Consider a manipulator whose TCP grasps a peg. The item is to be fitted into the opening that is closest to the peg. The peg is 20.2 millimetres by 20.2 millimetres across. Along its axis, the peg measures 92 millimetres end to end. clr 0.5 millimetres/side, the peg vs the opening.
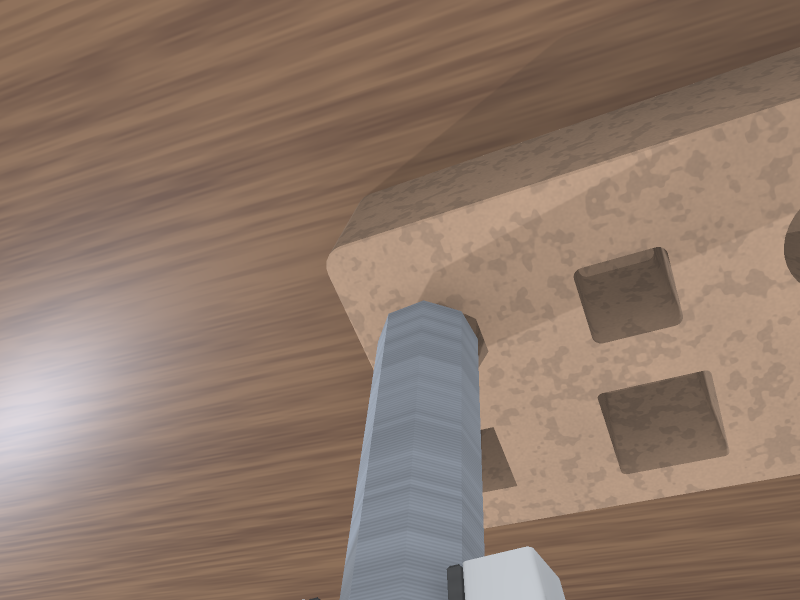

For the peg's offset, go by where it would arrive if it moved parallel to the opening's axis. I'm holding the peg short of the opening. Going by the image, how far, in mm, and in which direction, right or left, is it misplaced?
2.5 mm, left
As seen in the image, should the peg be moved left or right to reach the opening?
Right
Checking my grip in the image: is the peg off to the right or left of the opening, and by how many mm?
Left, 2.5 mm
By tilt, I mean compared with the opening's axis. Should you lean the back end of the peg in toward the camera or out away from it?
toward
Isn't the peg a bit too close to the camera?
Yes
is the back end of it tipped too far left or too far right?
right
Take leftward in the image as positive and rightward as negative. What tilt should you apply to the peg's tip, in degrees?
-5.3°
